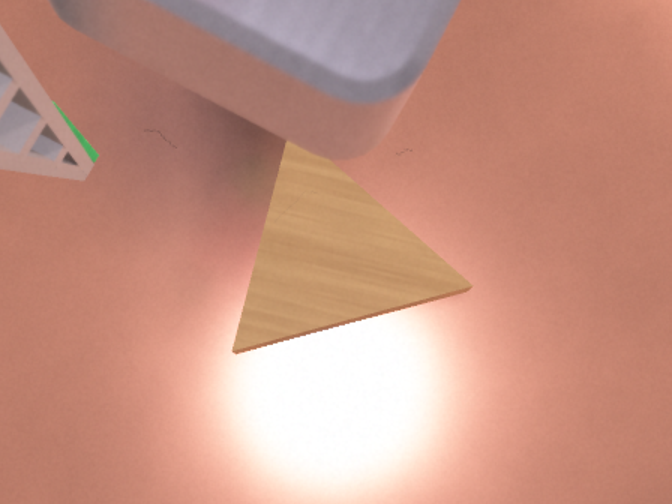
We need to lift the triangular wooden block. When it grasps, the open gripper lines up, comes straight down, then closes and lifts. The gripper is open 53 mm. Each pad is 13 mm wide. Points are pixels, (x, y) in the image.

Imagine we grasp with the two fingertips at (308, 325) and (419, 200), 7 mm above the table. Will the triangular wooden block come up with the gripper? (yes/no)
no
